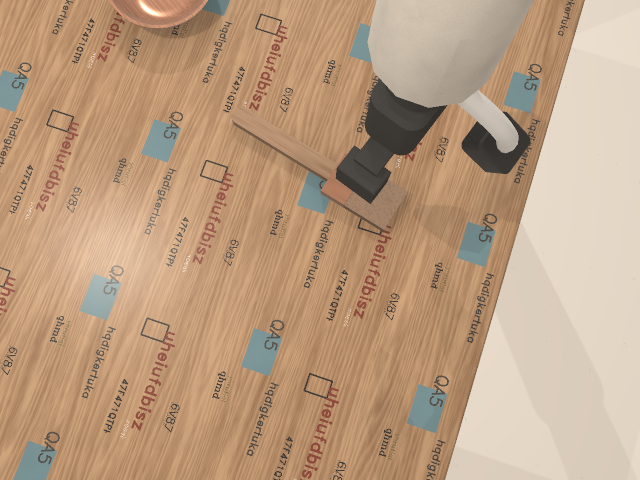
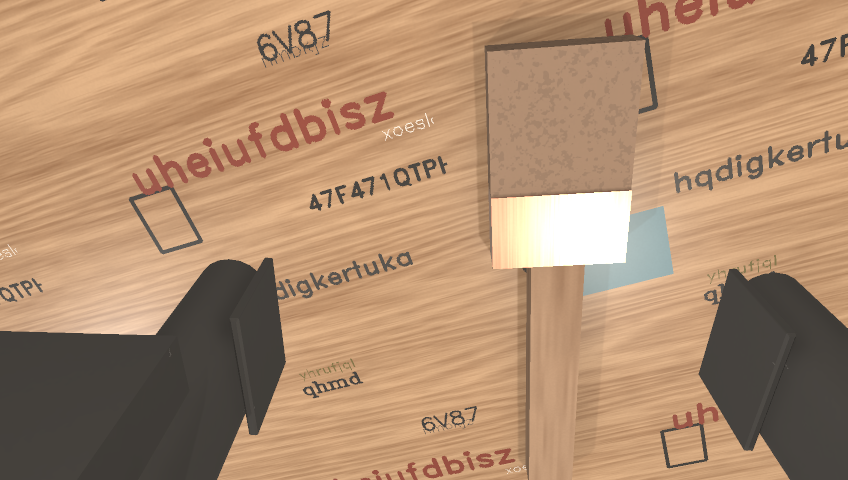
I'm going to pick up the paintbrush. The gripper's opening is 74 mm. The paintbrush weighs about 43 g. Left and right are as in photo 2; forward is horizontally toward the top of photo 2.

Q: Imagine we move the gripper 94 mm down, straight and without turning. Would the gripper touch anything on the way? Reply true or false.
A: true

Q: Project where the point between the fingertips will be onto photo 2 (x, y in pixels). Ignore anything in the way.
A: (471, 147)

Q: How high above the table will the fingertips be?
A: 6 mm

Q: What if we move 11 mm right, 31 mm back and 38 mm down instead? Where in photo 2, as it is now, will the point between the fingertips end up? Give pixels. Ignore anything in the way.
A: (519, 332)

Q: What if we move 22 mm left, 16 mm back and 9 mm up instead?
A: (365, 422)
